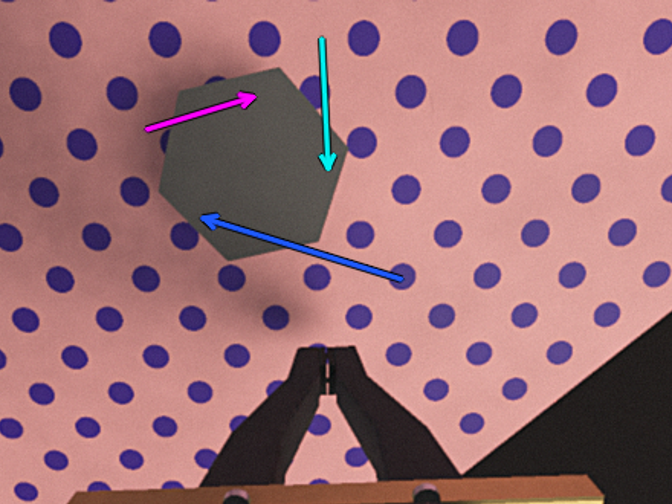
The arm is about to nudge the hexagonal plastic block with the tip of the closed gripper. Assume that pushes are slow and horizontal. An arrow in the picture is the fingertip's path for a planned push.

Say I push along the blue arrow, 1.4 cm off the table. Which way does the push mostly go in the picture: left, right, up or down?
left

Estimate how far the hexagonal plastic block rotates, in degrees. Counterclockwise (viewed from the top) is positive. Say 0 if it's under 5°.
-49
